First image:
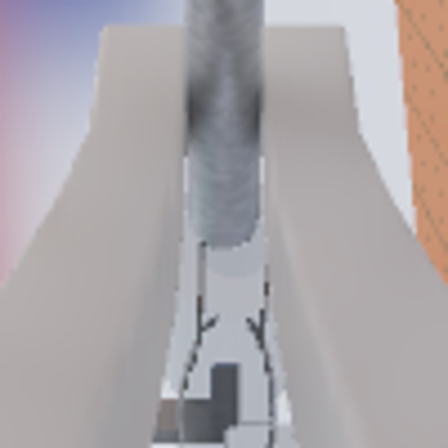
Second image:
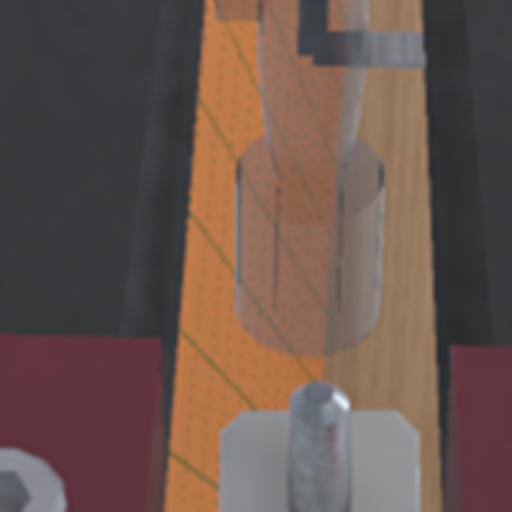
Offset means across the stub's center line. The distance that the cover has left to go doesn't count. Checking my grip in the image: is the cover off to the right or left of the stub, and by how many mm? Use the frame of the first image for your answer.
Right, 0.9 mm
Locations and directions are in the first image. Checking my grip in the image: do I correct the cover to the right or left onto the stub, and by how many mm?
Left, 0.9 mm
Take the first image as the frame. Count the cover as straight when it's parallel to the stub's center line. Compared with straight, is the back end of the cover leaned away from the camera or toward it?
Toward the camera
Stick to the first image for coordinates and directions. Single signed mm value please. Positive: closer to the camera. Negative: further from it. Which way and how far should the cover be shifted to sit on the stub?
2.5
